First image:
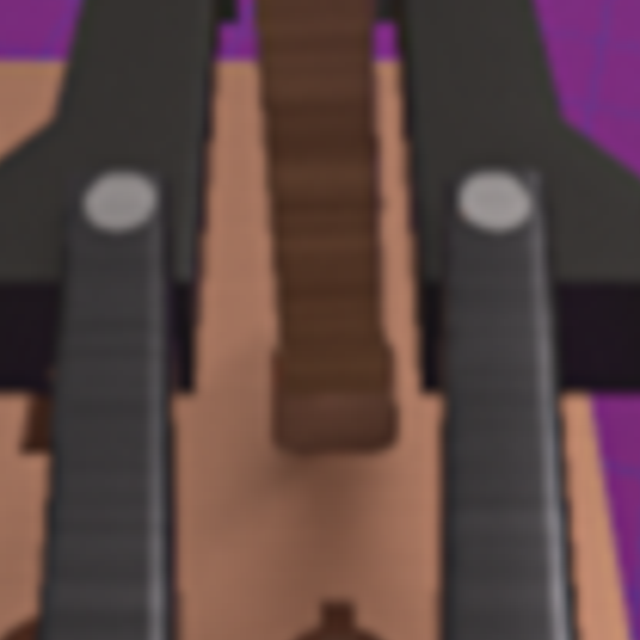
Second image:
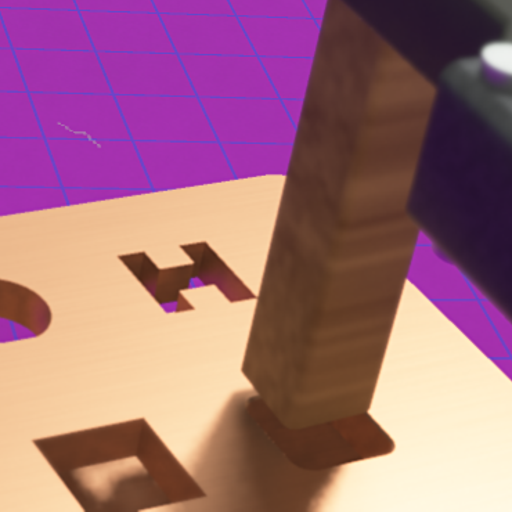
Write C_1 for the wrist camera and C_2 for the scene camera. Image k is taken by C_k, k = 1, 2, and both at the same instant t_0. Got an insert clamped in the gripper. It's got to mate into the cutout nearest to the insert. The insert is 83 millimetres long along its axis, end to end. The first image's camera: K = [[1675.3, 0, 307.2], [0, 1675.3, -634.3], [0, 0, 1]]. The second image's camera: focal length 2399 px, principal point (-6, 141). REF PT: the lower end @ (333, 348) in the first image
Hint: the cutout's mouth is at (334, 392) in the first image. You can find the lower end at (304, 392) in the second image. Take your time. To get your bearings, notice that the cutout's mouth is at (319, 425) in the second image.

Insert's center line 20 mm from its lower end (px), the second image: (339, 253)

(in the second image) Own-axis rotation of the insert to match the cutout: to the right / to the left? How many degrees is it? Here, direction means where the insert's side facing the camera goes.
0°

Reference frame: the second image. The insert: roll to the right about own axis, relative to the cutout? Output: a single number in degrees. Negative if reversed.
0
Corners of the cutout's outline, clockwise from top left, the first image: (274, 338), (392, 338), (398, 451), (272, 451)
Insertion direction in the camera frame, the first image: [0.00, 0.94, 0.35]
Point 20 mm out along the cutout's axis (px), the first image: (335, 254)
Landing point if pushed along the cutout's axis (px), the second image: (301, 404)

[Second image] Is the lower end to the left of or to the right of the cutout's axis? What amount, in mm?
2.6 mm left

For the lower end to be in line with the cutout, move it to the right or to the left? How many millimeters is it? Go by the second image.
2.6 mm right

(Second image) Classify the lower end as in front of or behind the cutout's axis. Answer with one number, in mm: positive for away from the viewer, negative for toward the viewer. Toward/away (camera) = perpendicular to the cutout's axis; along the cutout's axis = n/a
3.0
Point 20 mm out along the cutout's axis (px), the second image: (356, 278)
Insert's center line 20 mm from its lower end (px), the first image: (326, 220)
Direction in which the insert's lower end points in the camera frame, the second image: [-0.12, 0.81, 0.57]
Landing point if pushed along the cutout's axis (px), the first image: (333, 359)

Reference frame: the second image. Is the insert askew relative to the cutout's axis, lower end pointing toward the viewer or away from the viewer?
Away

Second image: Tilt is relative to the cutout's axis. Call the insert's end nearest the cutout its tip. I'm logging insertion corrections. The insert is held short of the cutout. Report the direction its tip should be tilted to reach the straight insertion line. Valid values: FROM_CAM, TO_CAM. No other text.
TO_CAM
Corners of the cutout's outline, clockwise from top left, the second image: (240, 400), (336, 381), (400, 450), (302, 472)
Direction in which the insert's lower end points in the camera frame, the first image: [0.04, 0.91, 0.41]
